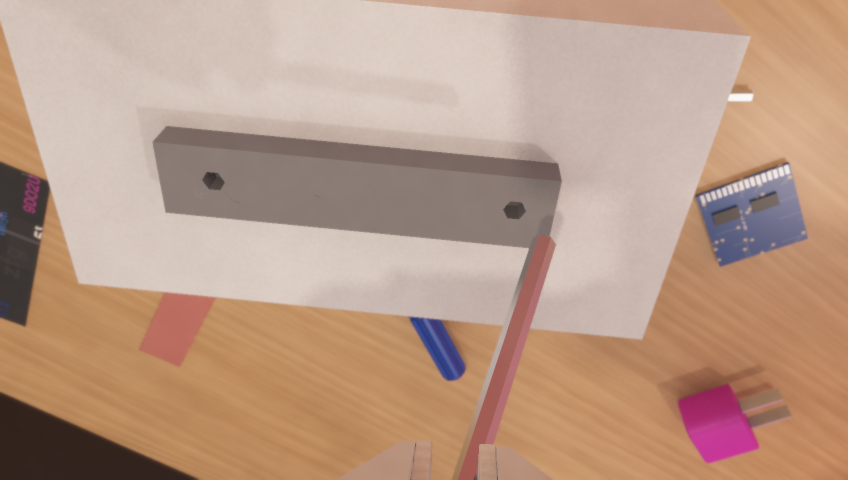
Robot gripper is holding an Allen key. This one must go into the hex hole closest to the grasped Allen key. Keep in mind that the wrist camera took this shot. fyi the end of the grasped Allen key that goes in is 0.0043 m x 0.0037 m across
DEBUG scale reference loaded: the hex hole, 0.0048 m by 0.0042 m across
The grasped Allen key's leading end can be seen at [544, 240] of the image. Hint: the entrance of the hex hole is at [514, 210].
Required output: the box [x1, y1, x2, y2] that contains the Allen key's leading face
[533, 233, 556, 246]
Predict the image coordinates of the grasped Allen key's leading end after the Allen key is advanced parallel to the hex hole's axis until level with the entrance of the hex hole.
[537, 186]
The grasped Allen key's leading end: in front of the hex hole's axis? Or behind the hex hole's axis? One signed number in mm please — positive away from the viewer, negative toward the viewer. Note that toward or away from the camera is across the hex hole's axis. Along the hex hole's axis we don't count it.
-5.2
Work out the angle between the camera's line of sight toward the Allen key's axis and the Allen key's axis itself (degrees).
59°
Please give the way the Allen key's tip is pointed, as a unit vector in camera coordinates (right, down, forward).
[0.35, -0.82, 0.46]
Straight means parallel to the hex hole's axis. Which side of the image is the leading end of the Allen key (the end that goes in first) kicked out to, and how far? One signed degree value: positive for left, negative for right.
-21°
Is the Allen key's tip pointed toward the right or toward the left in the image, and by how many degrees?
Toward the right, 21°
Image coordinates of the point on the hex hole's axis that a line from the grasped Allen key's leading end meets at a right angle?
[518, 265]
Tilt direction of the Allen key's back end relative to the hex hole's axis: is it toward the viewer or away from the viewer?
away
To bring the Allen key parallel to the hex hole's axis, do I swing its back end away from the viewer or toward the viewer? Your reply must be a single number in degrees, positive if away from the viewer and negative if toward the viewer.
-22
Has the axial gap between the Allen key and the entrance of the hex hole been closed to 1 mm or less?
no
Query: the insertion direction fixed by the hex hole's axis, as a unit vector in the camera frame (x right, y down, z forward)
[0.07, -0.58, 0.81]
